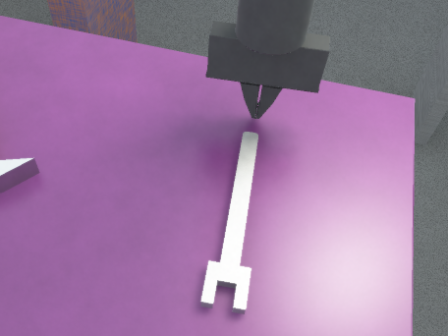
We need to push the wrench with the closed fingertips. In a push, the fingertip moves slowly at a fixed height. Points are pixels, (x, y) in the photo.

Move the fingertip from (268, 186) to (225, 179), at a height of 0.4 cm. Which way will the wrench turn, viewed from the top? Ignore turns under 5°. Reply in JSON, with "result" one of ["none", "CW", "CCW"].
{"result": "CCW"}
